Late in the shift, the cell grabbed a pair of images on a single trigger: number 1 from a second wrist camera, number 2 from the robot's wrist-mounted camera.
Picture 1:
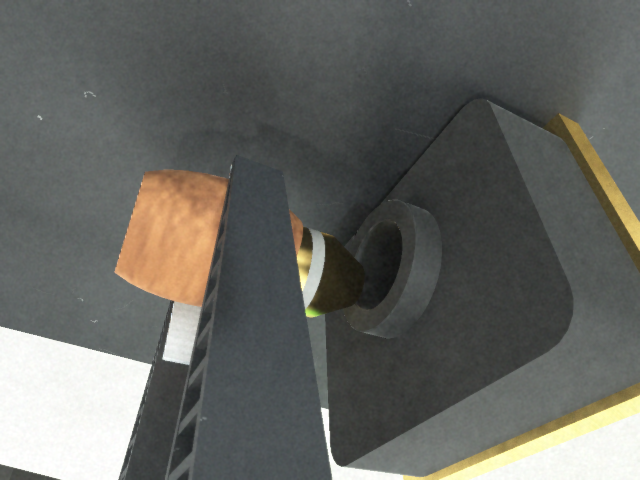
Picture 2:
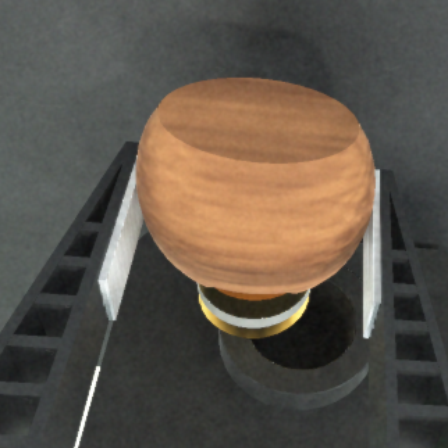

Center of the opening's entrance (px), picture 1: (374, 264)
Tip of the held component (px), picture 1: (353, 284)
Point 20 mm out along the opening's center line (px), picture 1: (321, 247)
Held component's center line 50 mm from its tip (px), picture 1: (215, 247)
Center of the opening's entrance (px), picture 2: (302, 318)
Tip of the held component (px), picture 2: (254, 314)
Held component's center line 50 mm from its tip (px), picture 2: (258, 202)
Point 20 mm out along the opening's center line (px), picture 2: (308, 279)
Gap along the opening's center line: 0 mm
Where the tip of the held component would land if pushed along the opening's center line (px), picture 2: (254, 314)
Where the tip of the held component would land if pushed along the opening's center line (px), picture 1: (353, 285)
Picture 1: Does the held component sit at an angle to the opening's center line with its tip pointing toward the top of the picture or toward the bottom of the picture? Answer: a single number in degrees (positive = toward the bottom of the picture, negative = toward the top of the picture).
-1
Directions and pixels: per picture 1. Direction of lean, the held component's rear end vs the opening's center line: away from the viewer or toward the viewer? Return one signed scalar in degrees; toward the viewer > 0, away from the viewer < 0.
0
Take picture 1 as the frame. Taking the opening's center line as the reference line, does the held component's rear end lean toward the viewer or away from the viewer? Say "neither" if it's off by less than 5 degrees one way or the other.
neither
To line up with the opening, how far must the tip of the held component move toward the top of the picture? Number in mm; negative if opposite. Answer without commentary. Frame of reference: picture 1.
9
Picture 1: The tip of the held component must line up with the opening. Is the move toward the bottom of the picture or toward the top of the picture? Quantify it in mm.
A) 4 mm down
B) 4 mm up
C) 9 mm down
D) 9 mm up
D
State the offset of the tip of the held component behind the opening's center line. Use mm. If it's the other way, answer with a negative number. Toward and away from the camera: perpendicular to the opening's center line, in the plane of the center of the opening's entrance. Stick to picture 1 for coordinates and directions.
10
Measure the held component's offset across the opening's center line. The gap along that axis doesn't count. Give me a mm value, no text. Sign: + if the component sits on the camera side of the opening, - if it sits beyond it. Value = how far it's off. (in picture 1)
-10
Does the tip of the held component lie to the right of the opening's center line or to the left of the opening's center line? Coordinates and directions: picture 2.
Left
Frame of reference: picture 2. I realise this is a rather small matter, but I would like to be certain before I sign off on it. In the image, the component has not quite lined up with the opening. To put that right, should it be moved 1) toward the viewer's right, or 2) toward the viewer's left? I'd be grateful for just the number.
1
